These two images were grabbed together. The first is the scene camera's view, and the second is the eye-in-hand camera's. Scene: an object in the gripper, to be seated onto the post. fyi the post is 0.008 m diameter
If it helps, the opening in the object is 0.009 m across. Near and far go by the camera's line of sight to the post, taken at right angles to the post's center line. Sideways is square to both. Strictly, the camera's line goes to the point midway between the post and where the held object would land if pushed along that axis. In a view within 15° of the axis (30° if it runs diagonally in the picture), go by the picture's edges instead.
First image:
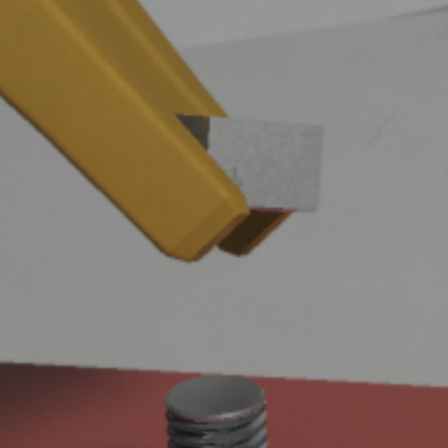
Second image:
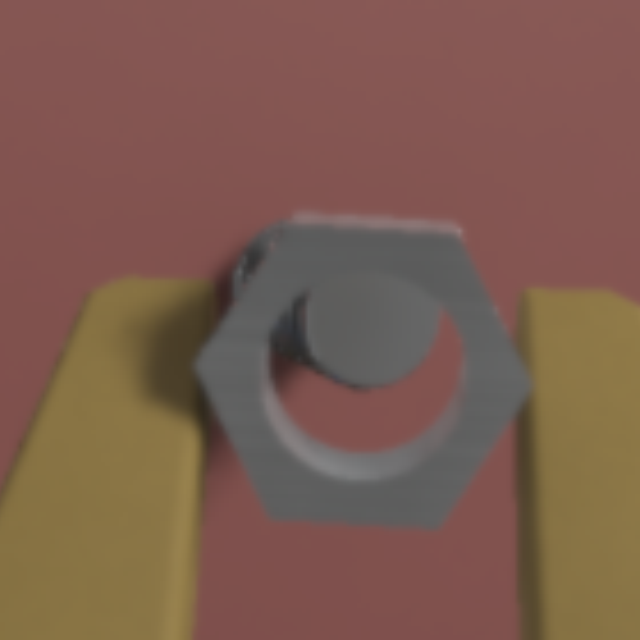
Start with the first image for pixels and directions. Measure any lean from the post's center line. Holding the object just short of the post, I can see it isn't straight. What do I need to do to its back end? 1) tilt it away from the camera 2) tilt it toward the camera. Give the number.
2
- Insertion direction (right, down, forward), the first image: [0.00, 0.92, 0.38]
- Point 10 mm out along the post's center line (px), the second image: x=449, y=348
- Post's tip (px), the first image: x=214, y=394
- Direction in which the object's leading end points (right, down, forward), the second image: [-0.03, 0.07, 1.00]
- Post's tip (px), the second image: x=375, y=317
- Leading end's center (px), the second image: x=364, y=355
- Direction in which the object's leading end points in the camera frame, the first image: [-0.07, 1.00, 0.03]
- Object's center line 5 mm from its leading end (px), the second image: x=364, y=370

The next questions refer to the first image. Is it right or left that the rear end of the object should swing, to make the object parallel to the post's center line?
Left
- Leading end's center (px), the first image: x=227, y=206

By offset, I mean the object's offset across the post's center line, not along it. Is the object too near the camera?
No

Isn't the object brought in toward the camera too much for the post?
No
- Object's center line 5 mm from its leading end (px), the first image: x=231, y=142
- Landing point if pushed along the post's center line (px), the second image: x=272, y=311
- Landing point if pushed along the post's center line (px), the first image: x=234, y=363
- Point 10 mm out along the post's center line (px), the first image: x=208, y=275

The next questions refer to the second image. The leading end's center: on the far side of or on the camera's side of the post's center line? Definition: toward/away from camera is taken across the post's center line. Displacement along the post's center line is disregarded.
Camera's side

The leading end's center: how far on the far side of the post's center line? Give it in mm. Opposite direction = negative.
-5.4
